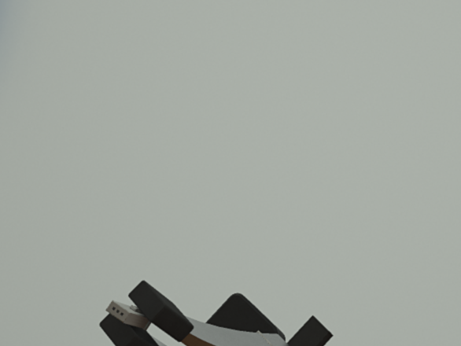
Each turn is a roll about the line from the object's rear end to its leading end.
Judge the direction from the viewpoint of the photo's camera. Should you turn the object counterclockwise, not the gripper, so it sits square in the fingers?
No
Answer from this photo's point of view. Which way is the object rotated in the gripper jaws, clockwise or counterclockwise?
Counterclockwise
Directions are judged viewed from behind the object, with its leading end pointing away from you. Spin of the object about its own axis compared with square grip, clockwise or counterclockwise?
Clockwise
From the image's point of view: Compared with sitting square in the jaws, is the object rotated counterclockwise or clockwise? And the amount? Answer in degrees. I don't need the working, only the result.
Counterclockwise, 11 deg
